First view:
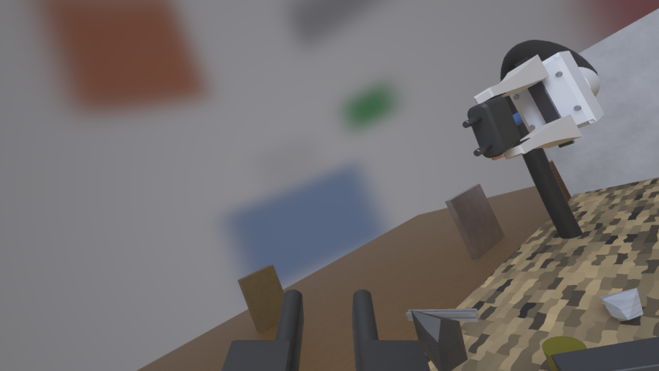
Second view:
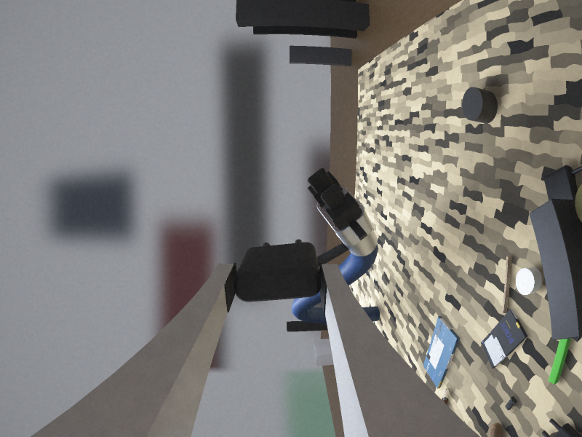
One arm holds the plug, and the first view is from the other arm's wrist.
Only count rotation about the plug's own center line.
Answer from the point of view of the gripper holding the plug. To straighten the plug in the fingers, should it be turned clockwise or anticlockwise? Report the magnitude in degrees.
6.6° clockwise
